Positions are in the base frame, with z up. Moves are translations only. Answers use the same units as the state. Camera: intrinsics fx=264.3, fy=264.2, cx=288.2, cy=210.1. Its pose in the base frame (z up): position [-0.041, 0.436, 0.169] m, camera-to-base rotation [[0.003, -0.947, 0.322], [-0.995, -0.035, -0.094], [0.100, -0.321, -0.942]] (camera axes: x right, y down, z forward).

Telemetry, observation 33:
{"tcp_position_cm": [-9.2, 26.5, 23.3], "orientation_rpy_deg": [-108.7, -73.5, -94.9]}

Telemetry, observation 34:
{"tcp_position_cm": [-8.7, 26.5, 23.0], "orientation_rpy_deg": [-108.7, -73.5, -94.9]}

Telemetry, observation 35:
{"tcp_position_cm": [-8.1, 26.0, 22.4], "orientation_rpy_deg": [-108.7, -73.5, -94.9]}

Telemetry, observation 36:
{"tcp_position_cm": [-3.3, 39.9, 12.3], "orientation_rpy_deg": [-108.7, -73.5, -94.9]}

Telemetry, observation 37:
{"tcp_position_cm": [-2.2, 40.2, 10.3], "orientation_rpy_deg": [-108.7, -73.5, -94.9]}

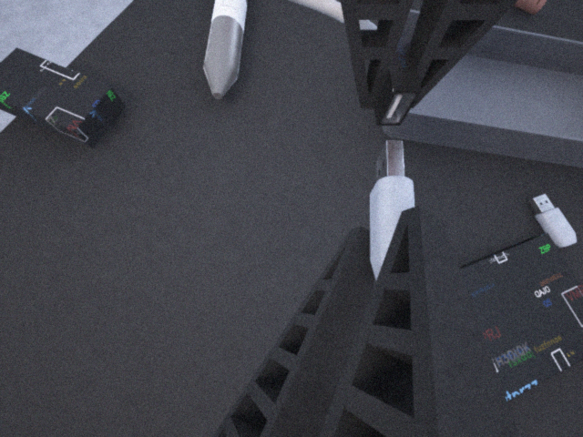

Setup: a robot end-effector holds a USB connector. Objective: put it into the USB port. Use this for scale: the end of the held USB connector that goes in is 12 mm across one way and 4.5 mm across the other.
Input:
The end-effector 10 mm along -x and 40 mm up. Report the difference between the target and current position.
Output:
[-1.0, 0.0, 4.0]

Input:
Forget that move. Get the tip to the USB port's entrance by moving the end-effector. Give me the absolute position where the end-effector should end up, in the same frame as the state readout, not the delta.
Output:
[-0.6, 39.7, 10.3]
